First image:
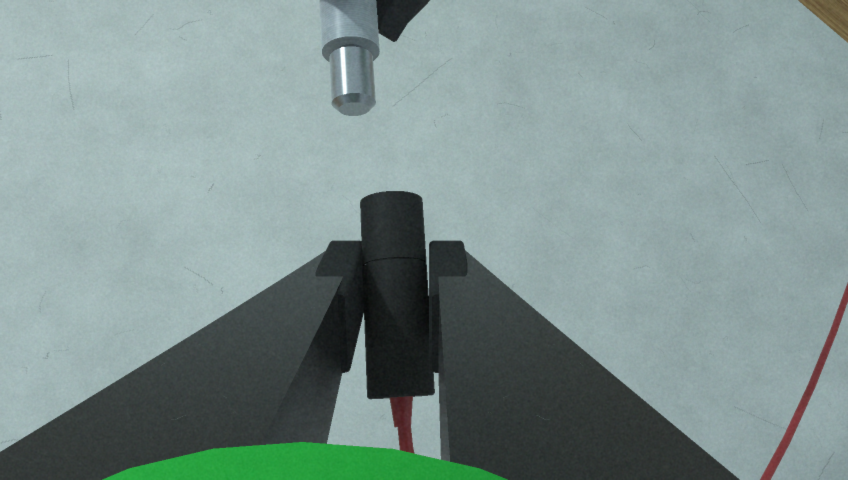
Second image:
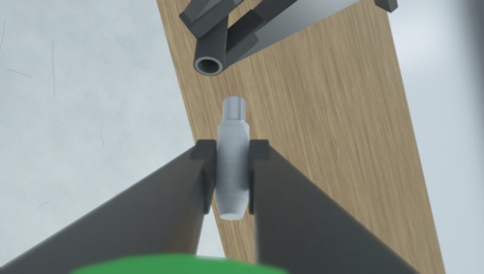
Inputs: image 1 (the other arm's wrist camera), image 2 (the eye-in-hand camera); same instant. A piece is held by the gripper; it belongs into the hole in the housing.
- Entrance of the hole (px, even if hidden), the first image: (391, 201)
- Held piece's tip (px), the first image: (354, 109)
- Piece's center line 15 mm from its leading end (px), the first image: (350, 48)
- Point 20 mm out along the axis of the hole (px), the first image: (387, 122)
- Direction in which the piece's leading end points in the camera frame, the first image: [0.08, 0.97, -0.23]
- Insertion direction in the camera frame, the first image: [0.06, 0.96, -0.26]
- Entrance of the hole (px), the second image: (208, 66)
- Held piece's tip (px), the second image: (234, 99)
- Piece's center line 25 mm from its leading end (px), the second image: (233, 150)
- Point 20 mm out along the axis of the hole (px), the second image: (204, 101)
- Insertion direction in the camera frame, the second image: [0.05, -0.88, 0.48]
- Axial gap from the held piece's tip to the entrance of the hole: 18 mm
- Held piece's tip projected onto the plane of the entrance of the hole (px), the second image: (236, 67)
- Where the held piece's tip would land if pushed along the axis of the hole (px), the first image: (356, 186)
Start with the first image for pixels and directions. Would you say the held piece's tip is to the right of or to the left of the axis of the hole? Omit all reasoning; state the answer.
Left
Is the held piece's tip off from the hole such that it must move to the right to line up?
Yes
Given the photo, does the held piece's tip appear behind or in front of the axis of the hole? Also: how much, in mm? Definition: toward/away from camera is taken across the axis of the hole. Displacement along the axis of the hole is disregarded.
11 mm in front
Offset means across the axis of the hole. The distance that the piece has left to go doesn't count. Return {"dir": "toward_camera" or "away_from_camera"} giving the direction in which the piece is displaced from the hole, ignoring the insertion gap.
{"dir": "toward_camera"}
